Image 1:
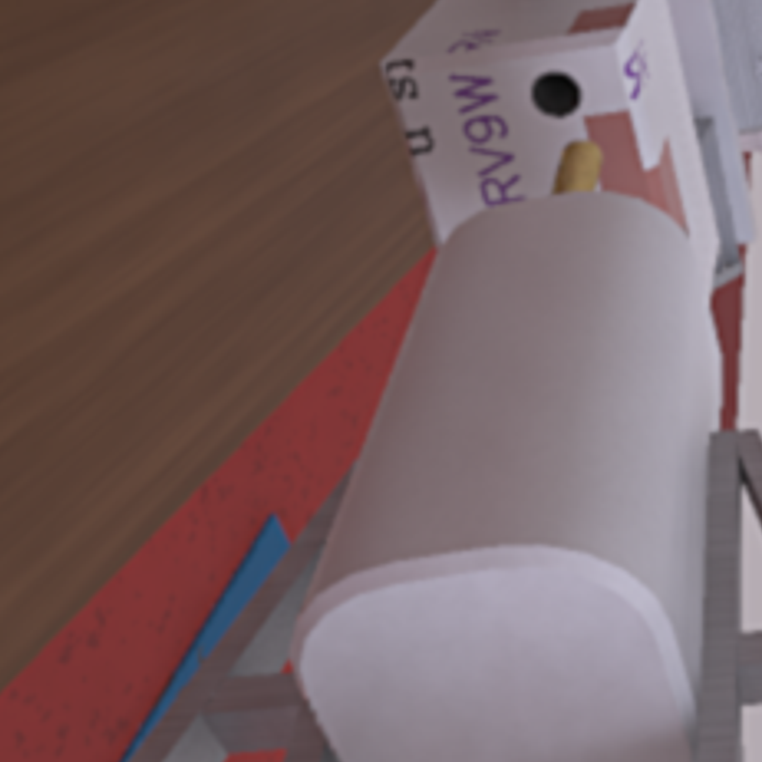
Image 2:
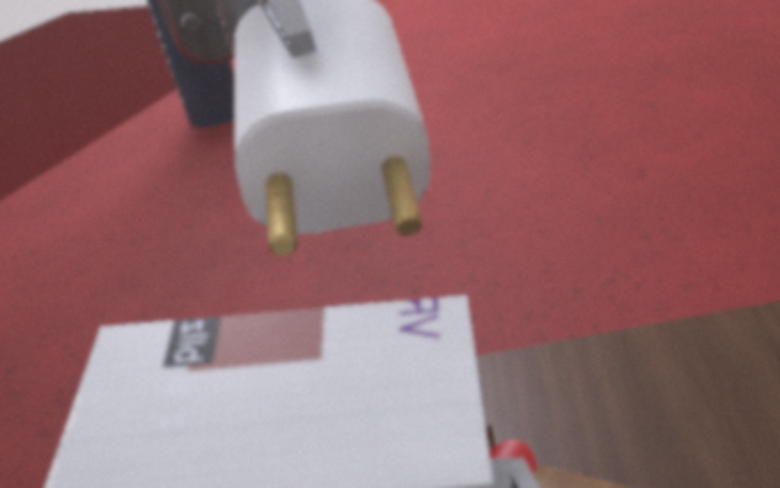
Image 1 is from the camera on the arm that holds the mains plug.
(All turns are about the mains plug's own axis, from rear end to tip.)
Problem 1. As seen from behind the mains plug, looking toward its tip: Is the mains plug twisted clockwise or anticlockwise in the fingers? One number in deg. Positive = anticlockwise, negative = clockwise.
+5.8
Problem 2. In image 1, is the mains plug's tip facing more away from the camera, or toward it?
Away
